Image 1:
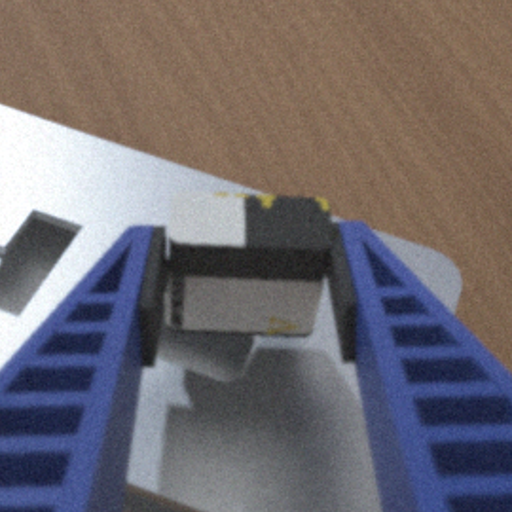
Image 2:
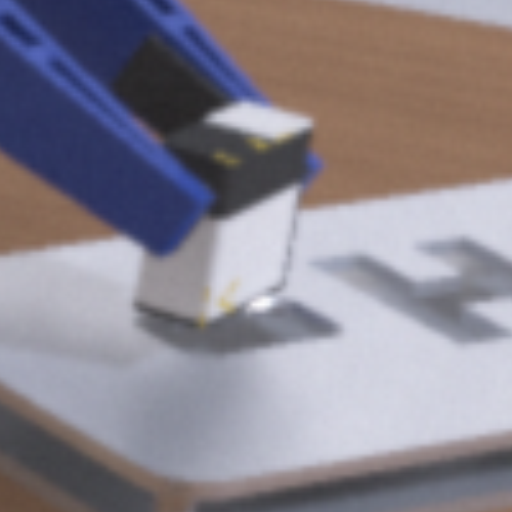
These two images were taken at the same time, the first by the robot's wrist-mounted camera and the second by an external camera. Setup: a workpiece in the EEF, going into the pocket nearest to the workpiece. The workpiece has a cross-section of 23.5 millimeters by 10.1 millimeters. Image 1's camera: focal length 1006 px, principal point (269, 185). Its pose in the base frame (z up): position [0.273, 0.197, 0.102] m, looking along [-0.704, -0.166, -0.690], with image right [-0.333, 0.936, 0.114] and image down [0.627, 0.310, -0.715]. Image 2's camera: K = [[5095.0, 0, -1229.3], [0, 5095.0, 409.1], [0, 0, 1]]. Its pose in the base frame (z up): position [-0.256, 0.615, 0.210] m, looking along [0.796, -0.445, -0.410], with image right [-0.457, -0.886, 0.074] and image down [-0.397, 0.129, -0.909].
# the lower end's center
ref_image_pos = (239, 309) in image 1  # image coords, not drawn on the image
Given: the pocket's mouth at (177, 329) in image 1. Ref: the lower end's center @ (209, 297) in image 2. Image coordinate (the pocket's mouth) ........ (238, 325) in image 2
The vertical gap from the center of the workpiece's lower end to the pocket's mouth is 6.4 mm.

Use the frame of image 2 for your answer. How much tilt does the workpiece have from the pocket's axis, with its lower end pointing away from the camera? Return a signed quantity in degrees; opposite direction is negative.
-2

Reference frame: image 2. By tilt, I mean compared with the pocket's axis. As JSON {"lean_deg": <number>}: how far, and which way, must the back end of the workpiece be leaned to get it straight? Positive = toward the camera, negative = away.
{"lean_deg": 2}

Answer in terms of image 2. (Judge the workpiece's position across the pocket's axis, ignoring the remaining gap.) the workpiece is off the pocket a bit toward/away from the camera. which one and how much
toward, 8.8 mm

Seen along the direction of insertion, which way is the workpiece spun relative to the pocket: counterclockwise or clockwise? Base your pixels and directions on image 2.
It's spun counterclockwise.

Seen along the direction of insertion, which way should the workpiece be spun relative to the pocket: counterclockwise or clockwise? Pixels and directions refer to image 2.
It should be spun clockwise.

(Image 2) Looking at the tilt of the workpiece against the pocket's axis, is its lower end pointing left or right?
right
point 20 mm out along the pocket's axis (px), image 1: (183, 247)
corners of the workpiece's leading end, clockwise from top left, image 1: (167, 281), (310, 287), (313, 338), (164, 332)
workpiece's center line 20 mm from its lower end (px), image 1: (250, 227)
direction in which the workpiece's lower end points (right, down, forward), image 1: [-0.10, 0.69, 0.72]
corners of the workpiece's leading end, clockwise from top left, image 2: (128, 308), (215, 264), (289, 286), (203, 331)
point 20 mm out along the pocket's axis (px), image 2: (269, 179)
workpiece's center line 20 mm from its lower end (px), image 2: (235, 145)
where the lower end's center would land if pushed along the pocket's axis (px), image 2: (199, 344)
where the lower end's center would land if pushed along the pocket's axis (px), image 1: (236, 333)

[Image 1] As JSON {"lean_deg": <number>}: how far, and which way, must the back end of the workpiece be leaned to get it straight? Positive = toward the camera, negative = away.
{"lean_deg": -2}

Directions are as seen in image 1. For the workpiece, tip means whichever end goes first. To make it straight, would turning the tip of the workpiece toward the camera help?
Yes
